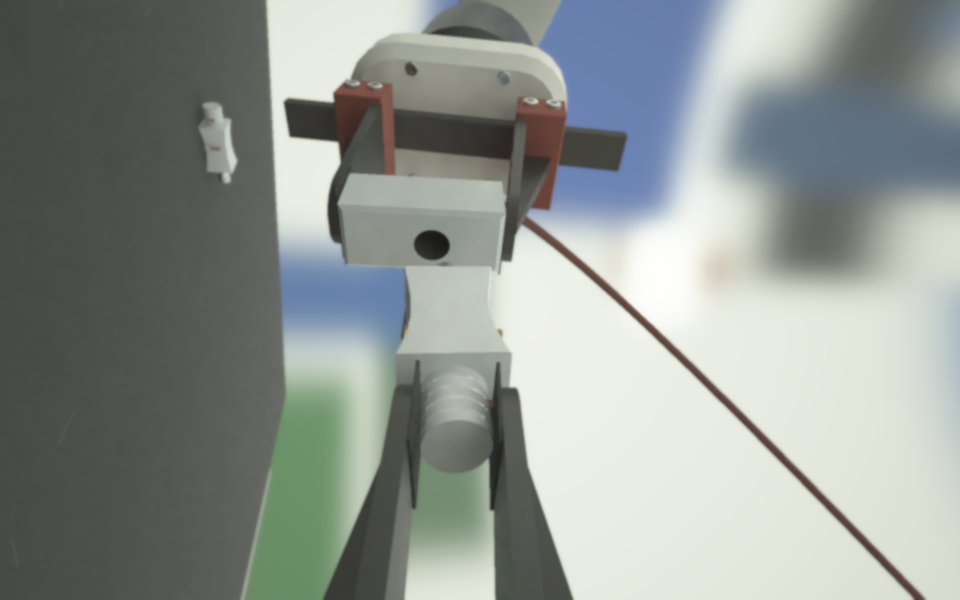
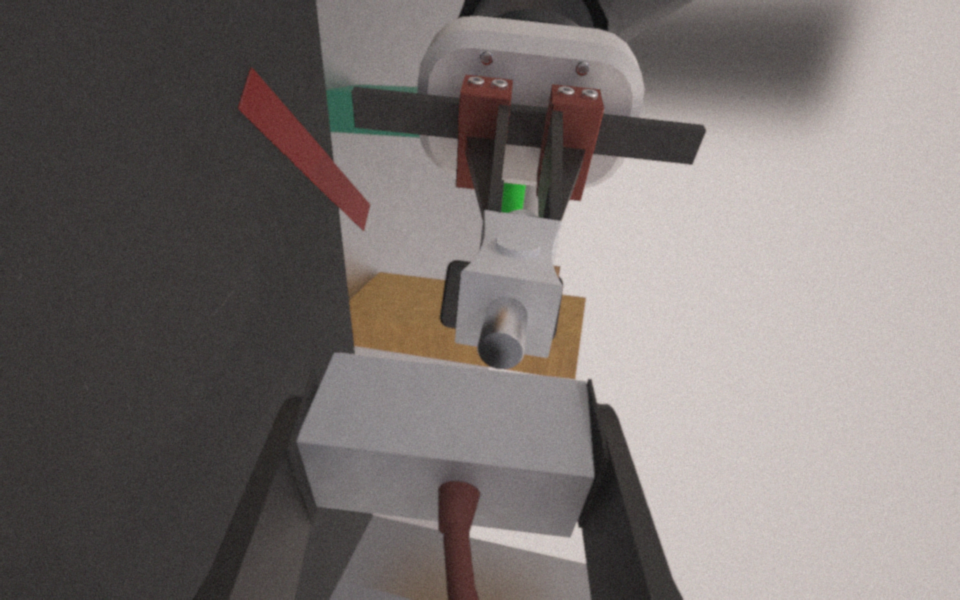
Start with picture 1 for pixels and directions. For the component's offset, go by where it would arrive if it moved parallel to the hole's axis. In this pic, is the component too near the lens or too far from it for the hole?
Too far

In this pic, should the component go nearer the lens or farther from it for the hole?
Nearer

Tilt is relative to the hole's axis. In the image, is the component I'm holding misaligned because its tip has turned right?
No

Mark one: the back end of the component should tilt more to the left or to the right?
left

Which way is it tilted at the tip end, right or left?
left

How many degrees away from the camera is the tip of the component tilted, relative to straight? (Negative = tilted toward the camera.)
10°

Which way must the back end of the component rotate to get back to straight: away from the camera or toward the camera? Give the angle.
Away from the camera, 10°

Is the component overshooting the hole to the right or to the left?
right

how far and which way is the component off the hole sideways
4.4 mm right

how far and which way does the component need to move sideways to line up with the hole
4.4 mm left
